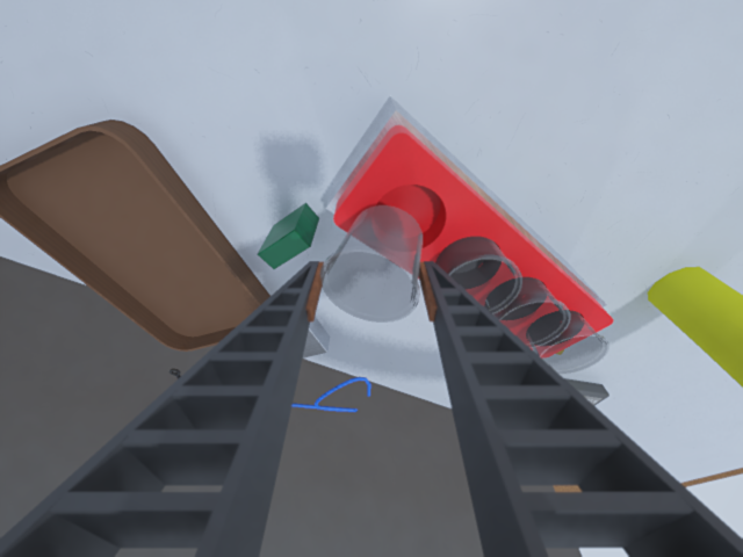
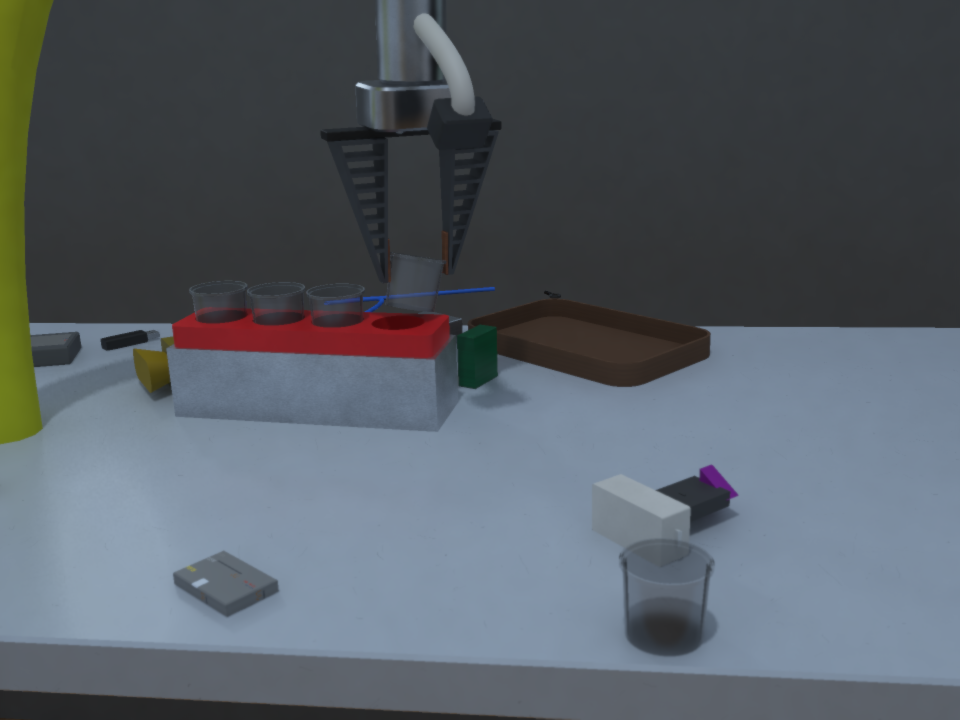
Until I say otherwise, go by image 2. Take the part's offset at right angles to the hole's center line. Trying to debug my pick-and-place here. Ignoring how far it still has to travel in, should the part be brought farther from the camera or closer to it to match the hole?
Closer
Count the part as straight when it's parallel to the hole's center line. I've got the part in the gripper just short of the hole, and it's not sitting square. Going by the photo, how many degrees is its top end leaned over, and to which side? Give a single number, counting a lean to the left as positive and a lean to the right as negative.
-11°
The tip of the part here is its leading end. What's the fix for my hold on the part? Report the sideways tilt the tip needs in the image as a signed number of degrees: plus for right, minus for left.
11°
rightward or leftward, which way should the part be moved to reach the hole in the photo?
leftward
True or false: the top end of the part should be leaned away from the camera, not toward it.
False
